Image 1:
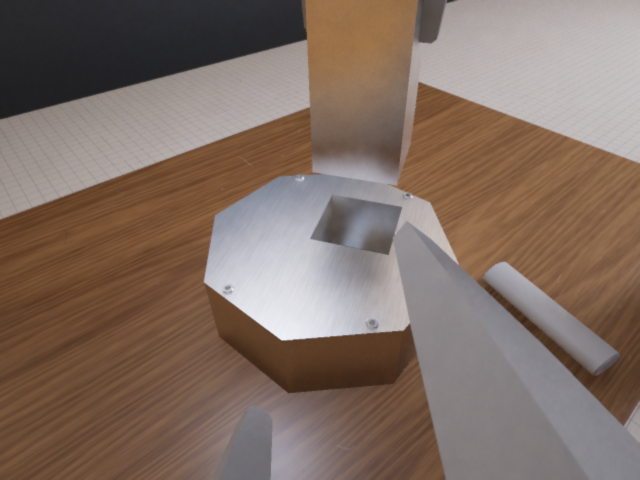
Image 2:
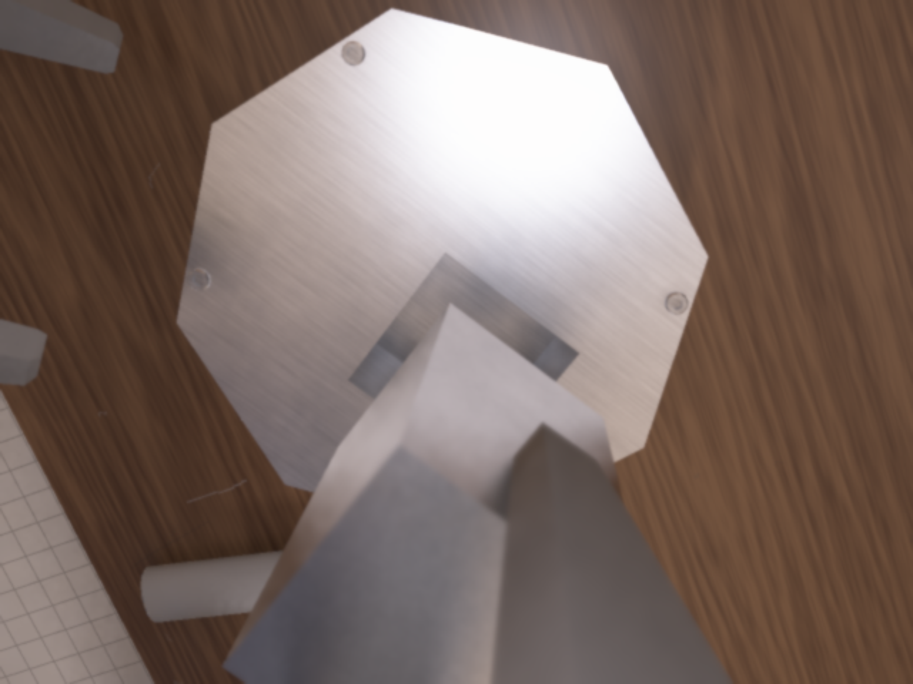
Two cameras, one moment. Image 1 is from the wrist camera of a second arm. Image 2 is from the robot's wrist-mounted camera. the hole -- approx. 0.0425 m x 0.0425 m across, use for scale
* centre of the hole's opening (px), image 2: [462, 366]
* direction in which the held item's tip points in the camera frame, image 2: [0.07, -0.25, 0.96]
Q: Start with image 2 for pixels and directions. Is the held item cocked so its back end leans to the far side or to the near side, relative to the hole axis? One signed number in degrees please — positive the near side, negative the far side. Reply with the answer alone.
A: 1
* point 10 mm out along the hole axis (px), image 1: [359, 207]
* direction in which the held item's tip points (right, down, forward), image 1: [0.01, 0.76, 0.65]
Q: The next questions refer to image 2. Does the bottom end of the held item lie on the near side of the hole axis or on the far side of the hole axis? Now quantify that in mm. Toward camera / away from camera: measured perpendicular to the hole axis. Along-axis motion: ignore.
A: far side, 2.2 mm
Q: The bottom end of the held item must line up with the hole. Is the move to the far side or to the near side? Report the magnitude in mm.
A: near side, 2.2 mm
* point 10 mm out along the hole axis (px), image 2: [459, 378]
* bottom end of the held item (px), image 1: [363, 156]
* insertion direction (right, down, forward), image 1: [0.00, 0.76, 0.65]
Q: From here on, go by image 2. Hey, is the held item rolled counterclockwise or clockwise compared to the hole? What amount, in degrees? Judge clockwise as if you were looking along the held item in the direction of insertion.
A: 0°
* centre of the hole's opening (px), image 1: [358, 222]
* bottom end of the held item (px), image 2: [469, 432]
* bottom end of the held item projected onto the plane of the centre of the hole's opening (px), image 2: [478, 378]
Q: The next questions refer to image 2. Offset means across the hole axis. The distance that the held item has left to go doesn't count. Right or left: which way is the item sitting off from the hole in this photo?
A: right
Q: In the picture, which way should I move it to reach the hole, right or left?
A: left
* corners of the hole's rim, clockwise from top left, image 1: [332, 194], [402, 206], [388, 255], [309, 239]
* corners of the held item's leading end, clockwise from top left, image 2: [450, 302], [603, 417], [486, 553], [338, 446]
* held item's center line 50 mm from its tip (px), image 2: [451, 536]
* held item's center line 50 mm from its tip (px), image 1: [368, 55]
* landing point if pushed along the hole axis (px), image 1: [360, 216]
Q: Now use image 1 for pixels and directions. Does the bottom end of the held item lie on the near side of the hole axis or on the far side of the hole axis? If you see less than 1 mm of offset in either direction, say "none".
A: far side
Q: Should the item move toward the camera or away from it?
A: toward
